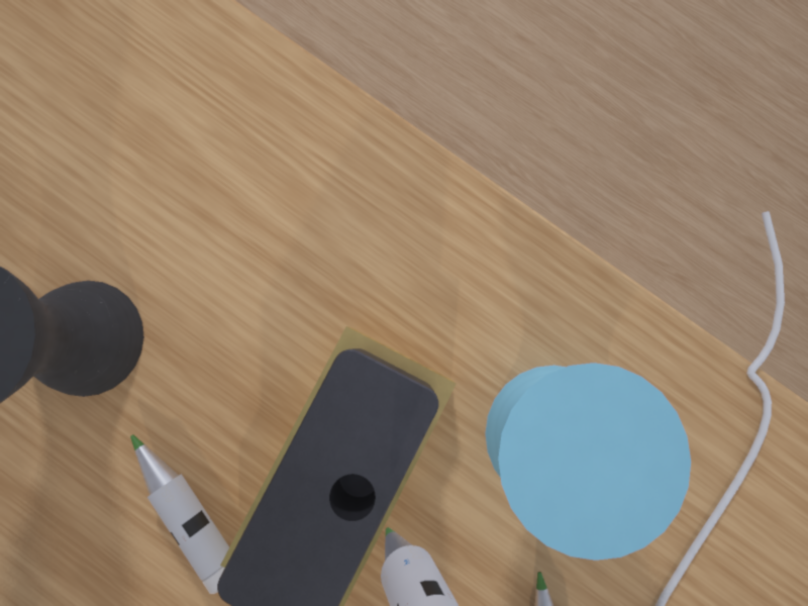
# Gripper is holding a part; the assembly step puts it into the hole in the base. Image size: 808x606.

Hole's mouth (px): [352, 497]
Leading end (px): [387, 529]
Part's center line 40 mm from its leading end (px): [416, 590]
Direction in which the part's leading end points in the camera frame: [-0.25, -0.06, 0.97]
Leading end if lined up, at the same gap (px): [349, 504]
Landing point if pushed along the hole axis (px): [388, 520]
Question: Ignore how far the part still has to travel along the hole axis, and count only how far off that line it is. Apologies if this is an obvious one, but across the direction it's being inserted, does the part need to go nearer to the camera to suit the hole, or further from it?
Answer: nearer
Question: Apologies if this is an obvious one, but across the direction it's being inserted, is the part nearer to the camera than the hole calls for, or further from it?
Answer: further
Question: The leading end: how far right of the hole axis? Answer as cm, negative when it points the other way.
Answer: 1.59
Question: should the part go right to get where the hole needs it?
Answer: no
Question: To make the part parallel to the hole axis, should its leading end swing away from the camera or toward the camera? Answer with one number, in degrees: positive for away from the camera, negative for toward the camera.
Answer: 5.0
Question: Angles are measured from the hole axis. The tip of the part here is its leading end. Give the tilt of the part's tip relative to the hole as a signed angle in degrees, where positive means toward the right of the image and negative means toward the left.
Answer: -15.6°
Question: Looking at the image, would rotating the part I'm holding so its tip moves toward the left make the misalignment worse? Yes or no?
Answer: Yes
